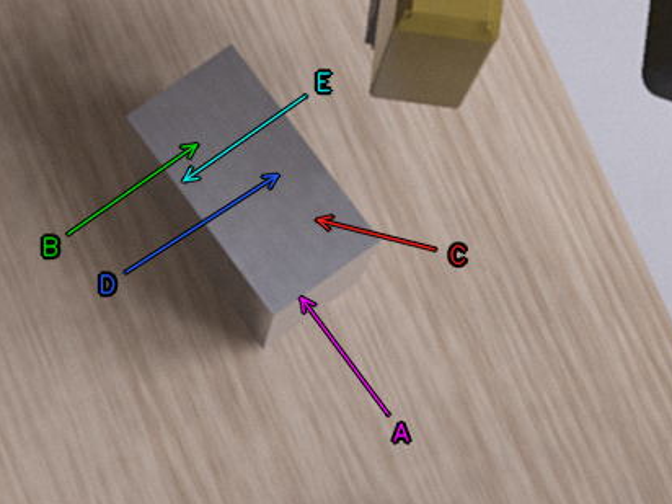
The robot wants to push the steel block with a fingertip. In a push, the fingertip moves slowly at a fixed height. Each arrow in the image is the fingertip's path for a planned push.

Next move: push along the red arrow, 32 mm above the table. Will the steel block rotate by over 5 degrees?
Yes
